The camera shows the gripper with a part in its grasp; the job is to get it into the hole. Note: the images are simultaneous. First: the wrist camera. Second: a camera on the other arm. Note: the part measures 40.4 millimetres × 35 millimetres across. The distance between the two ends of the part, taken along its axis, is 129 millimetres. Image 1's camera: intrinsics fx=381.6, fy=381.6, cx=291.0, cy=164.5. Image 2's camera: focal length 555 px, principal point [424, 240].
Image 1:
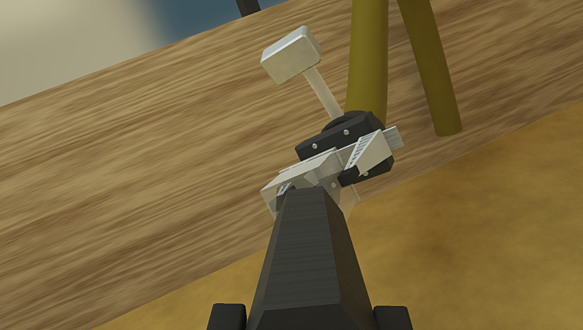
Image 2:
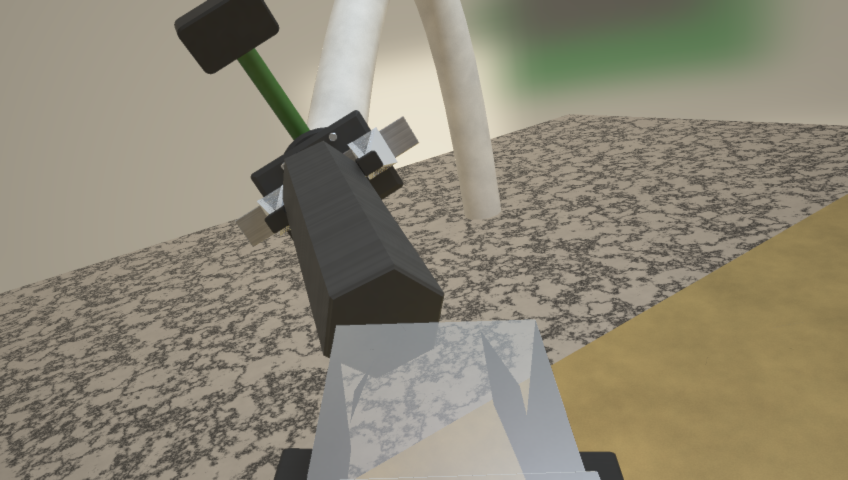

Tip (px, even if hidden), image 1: [308, 216]
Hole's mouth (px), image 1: [301, 206]
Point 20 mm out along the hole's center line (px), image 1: [292, 218]
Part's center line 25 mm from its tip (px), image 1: [309, 230]
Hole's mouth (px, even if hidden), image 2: [437, 388]
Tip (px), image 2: [385, 325]
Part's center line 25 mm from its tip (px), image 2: [366, 284]
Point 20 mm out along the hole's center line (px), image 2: [434, 338]
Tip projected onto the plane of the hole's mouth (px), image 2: [381, 391]
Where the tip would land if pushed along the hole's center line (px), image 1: [320, 200]

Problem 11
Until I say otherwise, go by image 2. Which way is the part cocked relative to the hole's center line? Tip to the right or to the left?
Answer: Right

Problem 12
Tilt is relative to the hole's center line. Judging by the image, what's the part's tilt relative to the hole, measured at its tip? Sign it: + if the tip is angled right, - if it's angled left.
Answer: 16.9°

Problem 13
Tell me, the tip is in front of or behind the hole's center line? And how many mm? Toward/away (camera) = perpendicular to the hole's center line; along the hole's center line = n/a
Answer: 1 mm behind

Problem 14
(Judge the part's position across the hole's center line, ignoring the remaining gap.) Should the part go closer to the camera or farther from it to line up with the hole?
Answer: Closer

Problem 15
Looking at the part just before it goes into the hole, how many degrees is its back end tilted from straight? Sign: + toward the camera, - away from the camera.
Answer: -2.0°

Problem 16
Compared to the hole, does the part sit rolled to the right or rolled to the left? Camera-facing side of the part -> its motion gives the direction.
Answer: Left

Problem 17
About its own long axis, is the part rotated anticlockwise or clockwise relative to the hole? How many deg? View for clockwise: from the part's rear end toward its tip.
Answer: 18.9° clockwise

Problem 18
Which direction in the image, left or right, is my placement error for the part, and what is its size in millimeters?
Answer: Left, 14 mm

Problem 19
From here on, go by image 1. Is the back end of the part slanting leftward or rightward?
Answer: It slants rightward.
